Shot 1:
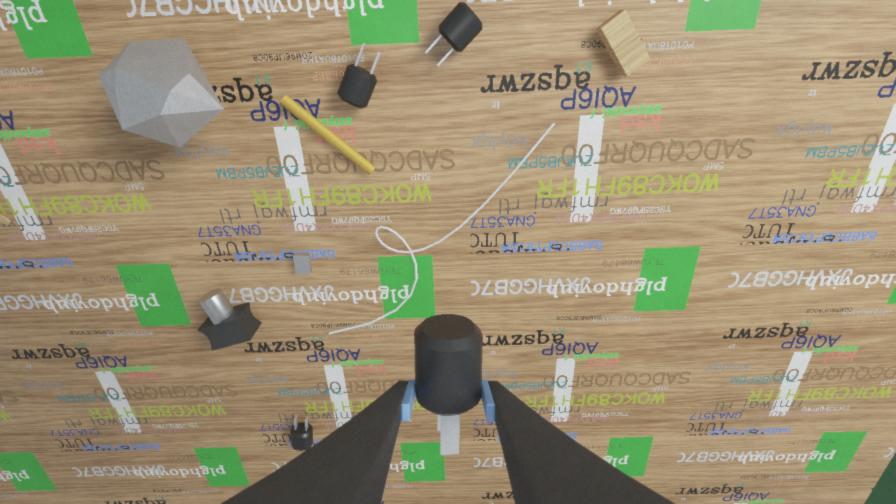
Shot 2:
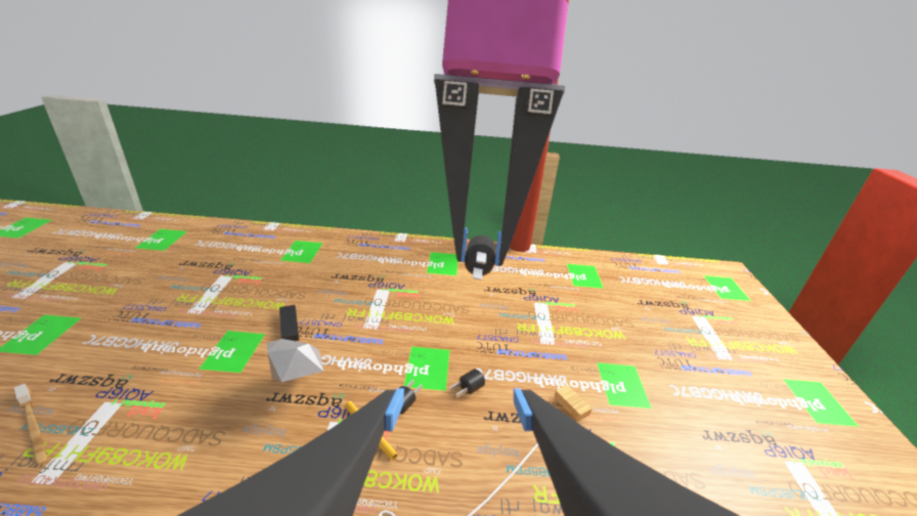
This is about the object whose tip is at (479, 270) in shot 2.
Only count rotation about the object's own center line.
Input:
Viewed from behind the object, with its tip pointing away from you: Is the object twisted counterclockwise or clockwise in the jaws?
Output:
counterclockwise
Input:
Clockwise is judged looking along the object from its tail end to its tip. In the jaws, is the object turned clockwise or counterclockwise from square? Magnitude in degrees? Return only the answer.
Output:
counterclockwise, 6.1°
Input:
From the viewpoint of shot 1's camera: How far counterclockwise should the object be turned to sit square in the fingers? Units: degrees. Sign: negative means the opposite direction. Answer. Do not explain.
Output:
-6.1
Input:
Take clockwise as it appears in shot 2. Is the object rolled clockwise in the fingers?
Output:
yes
